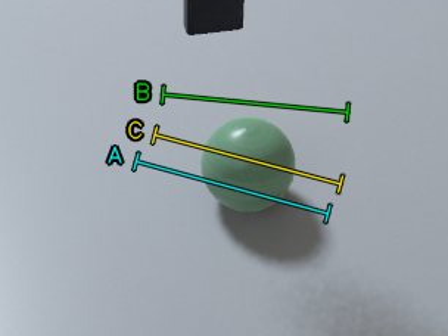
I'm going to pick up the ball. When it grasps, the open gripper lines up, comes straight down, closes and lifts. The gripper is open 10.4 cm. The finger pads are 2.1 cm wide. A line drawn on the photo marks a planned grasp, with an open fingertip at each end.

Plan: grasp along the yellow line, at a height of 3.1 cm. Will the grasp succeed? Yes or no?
Yes
